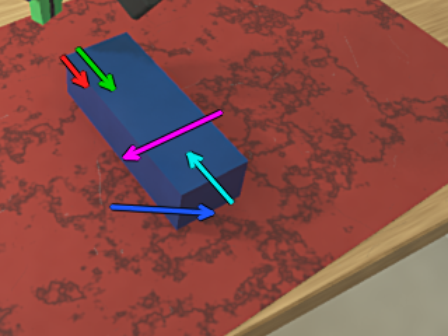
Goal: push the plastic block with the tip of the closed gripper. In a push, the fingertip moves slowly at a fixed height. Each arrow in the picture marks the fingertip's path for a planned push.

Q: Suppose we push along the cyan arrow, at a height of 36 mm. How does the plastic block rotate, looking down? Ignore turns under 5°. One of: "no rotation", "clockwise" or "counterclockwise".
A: no rotation
